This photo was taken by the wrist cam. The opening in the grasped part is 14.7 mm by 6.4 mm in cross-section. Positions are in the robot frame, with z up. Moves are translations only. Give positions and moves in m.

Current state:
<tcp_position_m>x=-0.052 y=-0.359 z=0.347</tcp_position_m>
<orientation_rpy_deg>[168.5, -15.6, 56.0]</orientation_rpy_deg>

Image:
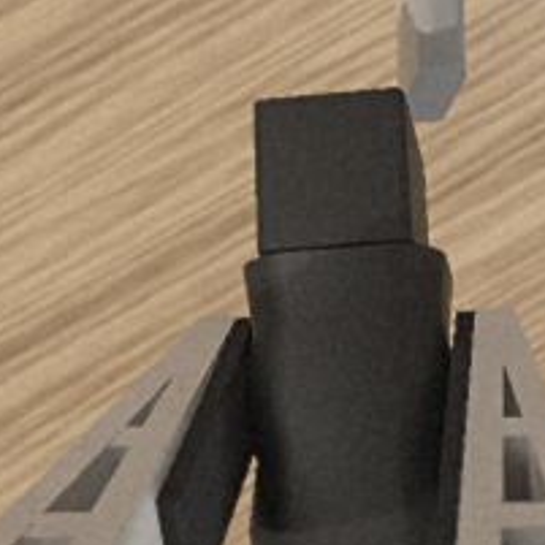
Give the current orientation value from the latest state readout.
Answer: [168.5, -15.6, 56.0]
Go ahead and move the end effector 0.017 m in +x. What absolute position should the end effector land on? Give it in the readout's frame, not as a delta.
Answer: x=-0.035 y=-0.359 z=0.347
